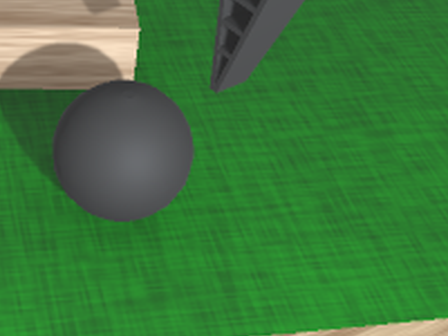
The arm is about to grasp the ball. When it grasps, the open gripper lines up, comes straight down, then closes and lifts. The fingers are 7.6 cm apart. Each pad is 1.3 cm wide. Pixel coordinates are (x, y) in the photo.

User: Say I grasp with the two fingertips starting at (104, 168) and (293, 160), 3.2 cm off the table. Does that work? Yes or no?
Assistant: No
